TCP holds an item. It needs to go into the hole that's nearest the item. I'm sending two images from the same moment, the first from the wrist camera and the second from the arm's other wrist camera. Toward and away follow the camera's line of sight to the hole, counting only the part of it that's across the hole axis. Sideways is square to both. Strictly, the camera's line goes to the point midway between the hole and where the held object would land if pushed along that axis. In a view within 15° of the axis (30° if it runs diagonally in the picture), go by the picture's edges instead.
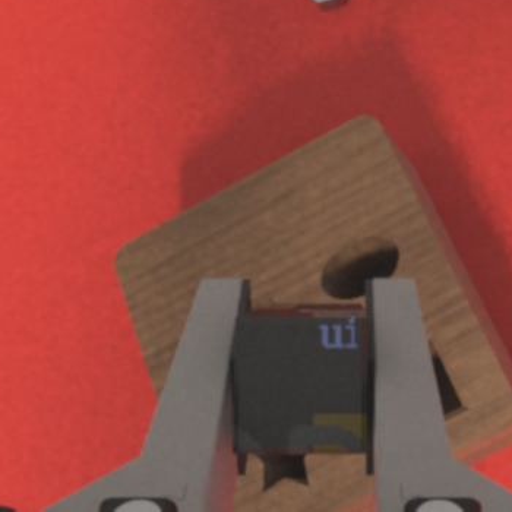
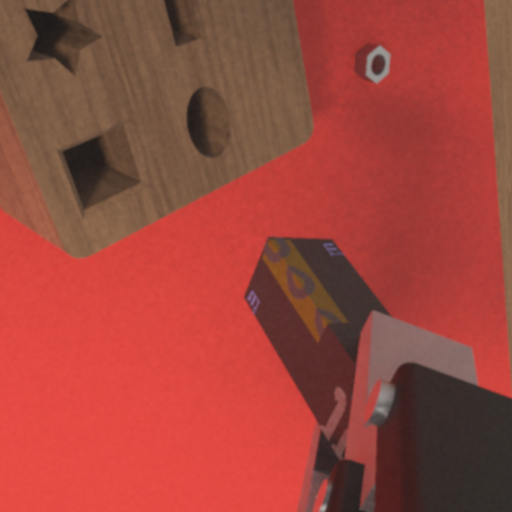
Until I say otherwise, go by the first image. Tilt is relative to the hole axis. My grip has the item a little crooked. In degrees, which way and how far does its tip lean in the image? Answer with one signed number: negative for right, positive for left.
17°

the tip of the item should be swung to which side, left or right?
right

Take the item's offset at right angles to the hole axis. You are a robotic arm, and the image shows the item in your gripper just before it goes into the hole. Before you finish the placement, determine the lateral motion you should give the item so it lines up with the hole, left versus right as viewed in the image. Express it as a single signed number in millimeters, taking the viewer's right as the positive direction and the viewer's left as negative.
-0.8 mm

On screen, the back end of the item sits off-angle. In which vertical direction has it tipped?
Down

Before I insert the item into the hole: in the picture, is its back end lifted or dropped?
Dropped

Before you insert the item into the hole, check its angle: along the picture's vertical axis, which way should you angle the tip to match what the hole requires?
Down

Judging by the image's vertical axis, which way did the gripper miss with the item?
Down

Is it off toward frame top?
No

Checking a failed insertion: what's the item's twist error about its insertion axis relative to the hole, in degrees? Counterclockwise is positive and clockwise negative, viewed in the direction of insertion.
-26°
